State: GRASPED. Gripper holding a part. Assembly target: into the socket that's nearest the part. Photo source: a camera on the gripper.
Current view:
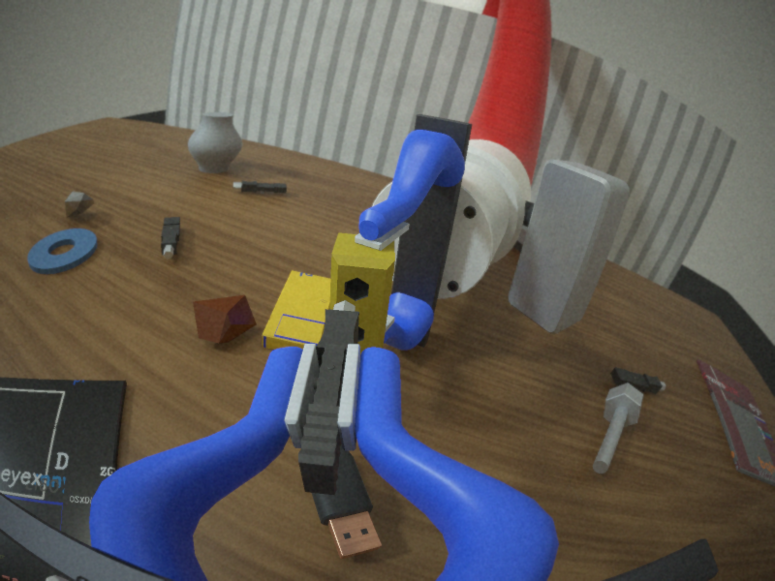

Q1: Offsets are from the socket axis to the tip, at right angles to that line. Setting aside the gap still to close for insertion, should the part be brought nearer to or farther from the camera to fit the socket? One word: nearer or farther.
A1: nearer
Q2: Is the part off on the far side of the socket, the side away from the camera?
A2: Yes
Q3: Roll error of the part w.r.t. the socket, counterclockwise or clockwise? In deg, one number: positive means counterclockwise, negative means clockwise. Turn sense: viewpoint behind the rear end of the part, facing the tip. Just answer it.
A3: 2
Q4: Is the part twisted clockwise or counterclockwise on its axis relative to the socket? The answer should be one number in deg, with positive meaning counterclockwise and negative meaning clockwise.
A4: 2
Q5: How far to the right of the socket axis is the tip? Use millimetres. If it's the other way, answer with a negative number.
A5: -2.1
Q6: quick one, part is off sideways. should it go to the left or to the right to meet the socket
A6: to the right
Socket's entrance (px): (356, 289)
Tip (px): (344, 309)
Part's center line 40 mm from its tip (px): (322, 446)
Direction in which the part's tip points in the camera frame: [0.00, -0.53, 0.85]
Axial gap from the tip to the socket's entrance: 7.3 mm
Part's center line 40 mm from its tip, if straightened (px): (322, 446)
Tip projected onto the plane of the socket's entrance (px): (347, 293)
